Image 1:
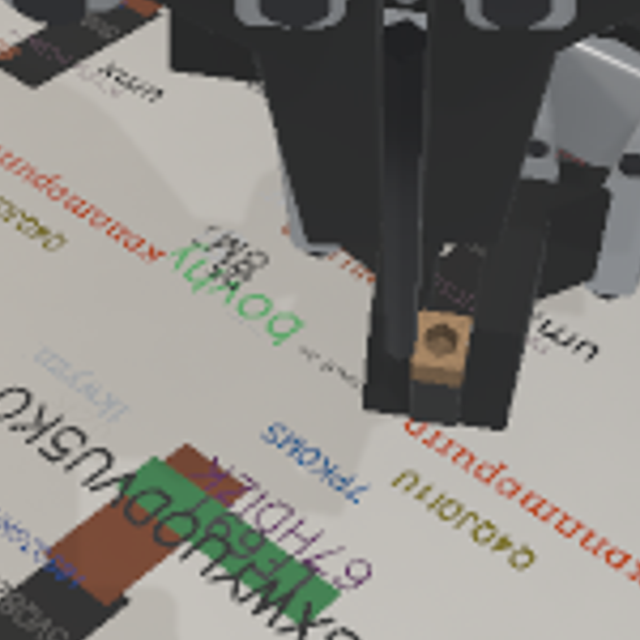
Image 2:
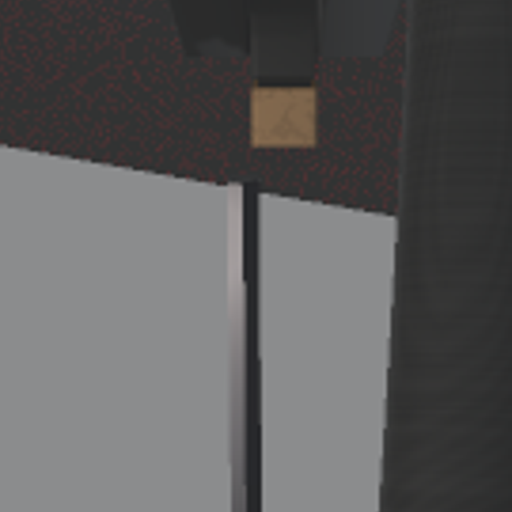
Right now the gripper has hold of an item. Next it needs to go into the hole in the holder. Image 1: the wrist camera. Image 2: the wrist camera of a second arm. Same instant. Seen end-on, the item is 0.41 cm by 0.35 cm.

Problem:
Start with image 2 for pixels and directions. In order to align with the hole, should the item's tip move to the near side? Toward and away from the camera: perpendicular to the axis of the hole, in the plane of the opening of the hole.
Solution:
Yes

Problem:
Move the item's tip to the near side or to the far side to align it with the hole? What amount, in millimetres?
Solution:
3.4 mm to the near side

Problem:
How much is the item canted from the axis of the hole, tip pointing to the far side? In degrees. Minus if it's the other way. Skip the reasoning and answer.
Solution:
0

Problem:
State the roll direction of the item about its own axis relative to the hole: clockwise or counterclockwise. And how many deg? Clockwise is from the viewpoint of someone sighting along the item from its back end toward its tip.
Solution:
Can't tell exactly from this view: probably between 8 degrees clockwise and 25 degrees counterclockwise. I'd look again from closer, or from another side.

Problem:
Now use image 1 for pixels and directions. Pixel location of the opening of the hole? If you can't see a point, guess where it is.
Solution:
(441, 340)

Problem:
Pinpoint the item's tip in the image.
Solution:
(401, 345)

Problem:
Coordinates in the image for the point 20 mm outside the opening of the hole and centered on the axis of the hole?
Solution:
(446, 274)

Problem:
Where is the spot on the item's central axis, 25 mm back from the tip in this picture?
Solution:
(402, 259)

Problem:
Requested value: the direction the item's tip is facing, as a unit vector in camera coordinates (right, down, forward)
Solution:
[0.01, 0.25, 0.97]

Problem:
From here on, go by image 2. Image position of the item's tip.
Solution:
(243, 178)

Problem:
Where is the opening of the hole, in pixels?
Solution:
(284, 139)

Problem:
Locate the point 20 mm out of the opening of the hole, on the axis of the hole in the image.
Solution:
(284, 320)

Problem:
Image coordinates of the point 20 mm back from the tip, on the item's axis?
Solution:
(244, 352)

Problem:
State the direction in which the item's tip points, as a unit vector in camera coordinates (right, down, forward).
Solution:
[0.00, -0.95, -0.30]

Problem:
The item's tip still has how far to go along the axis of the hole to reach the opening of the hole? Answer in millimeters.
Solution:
4.9 mm

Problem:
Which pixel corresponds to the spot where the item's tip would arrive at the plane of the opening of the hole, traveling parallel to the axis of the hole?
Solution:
(242, 133)

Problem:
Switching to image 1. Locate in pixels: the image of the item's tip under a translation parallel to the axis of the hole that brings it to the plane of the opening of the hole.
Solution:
(401, 359)

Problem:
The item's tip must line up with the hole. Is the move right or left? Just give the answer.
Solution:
Right

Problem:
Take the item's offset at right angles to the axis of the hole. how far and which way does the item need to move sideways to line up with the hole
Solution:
4.8 mm right

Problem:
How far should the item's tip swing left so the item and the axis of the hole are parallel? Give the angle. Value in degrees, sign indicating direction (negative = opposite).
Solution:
0
